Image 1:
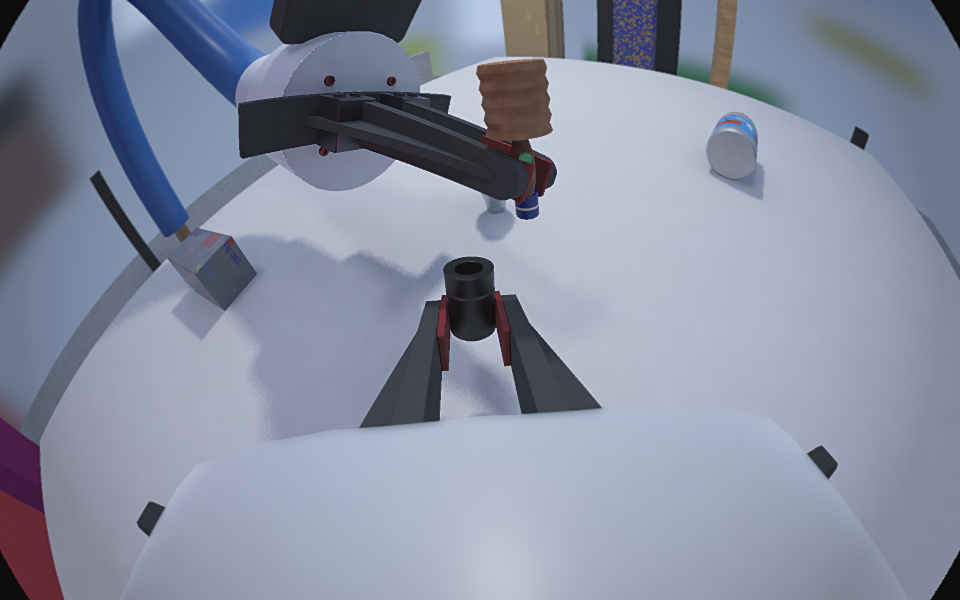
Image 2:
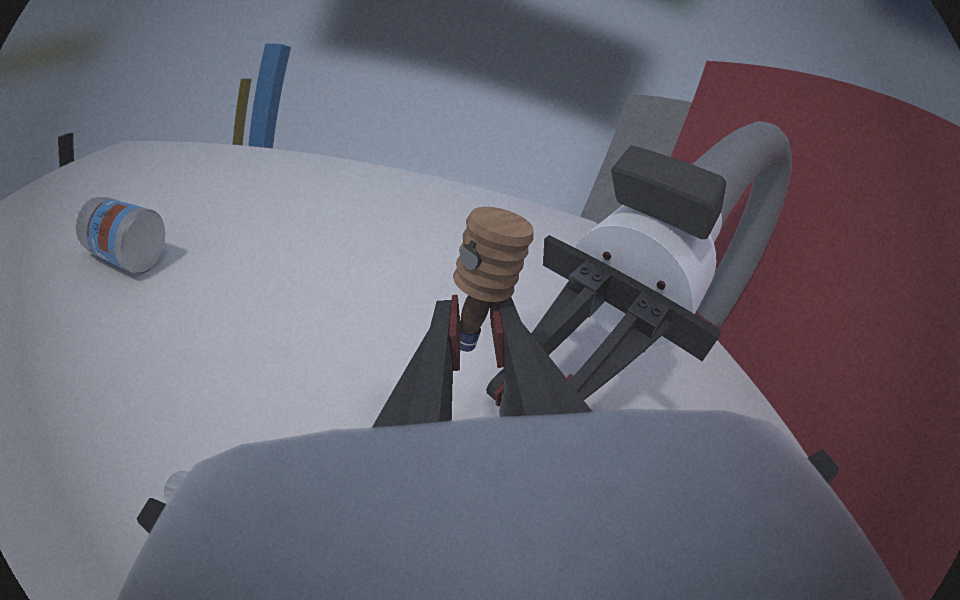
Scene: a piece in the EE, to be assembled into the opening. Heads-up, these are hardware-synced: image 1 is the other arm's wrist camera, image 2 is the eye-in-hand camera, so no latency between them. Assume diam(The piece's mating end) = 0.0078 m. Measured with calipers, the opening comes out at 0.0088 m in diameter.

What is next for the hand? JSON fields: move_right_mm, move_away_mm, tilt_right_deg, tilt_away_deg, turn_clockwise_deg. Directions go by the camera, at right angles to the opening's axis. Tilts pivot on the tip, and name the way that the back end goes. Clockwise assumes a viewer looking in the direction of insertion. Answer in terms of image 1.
{"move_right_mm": -19.4, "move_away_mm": -14.3, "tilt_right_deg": 6, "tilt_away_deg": 9, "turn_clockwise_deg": 0}
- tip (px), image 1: x=527, y=214
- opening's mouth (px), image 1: x=468, y=267
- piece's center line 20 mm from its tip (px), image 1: x=522, y=157
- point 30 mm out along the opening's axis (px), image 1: x=461, y=171
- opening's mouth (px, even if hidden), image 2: x=525, y=380
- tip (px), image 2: x=465, y=344
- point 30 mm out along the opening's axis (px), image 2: x=539, y=322
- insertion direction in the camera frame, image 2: [-0.05, 0.78, 0.63]
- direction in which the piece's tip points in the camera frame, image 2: [-0.23, 0.77, 0.60]
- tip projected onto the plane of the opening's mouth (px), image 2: x=464, y=365
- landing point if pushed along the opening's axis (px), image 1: x=527, y=246
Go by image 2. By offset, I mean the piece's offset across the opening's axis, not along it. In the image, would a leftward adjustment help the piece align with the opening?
No
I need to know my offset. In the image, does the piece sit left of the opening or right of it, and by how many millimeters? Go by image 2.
Left of it, 23.8 mm
